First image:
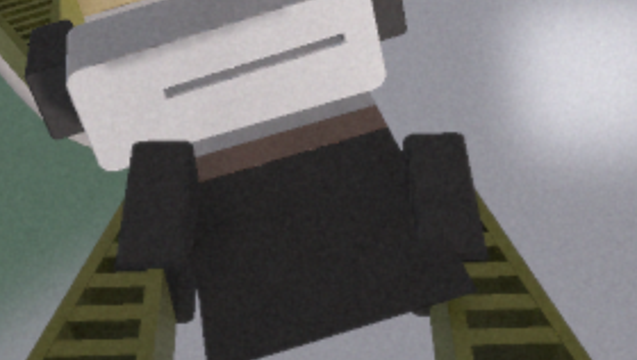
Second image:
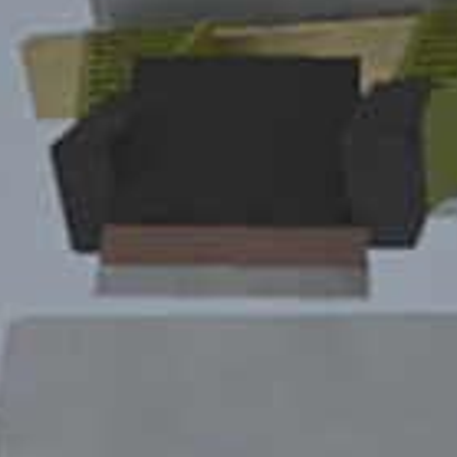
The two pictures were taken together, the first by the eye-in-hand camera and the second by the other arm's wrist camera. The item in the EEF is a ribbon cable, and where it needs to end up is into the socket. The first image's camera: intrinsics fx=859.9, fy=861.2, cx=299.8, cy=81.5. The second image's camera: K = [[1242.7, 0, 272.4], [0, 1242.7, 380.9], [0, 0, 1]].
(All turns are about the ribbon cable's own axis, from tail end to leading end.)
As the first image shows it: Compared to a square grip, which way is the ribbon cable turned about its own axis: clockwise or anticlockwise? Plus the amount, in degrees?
anticlockwise, 11°
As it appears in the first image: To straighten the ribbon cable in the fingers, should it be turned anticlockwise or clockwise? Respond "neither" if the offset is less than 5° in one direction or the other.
clockwise
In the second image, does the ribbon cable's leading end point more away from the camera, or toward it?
toward
